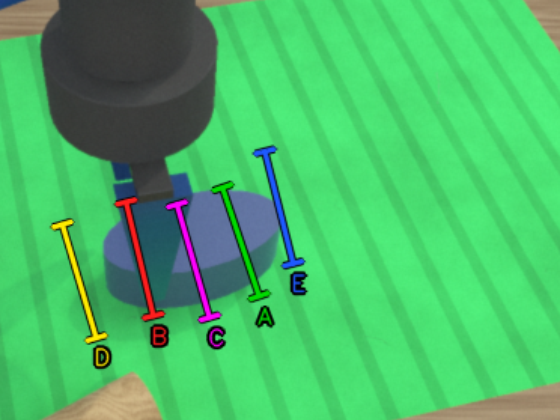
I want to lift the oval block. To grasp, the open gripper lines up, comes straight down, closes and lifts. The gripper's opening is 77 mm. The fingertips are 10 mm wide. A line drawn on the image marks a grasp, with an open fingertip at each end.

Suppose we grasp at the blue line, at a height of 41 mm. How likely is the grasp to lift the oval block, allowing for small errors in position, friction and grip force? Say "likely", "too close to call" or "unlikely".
unlikely
